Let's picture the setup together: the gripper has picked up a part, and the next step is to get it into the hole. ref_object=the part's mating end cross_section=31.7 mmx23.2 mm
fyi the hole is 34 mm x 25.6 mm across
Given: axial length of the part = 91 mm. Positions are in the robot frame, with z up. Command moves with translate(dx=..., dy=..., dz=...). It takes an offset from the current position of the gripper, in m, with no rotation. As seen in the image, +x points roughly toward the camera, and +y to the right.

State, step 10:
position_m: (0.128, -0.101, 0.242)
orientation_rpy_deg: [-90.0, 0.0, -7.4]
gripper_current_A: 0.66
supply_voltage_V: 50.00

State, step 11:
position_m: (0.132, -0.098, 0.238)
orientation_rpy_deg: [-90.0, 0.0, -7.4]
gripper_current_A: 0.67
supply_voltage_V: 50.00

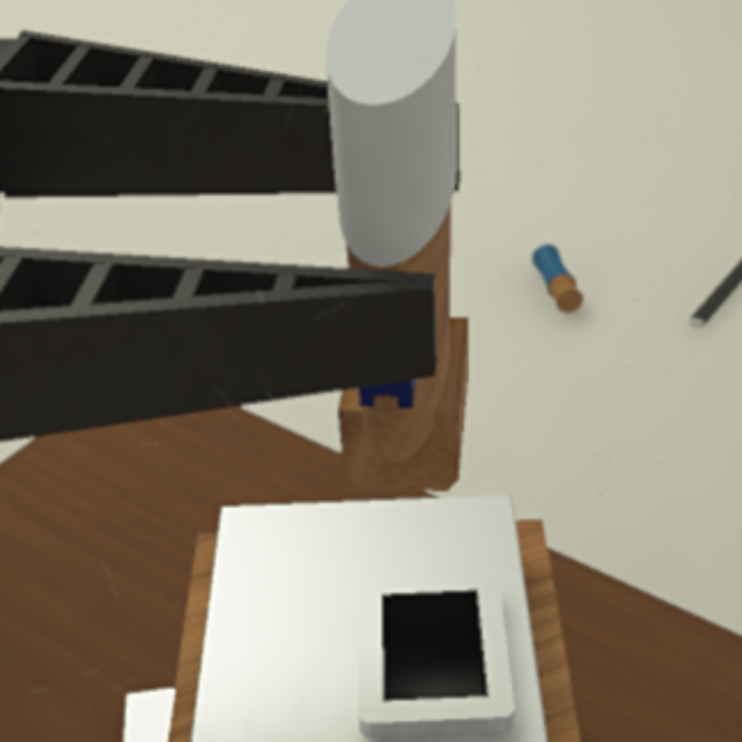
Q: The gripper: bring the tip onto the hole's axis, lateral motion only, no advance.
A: translate(dx=0.000, dy=0.004, dz=0.000)
